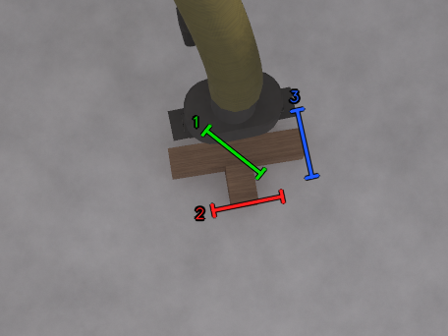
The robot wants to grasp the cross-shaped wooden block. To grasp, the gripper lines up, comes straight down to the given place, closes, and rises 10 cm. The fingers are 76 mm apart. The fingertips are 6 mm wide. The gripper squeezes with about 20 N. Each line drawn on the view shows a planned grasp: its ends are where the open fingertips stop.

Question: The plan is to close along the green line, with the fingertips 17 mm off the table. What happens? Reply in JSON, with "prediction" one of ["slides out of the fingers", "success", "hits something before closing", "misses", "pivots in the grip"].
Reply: {"prediction": "success"}
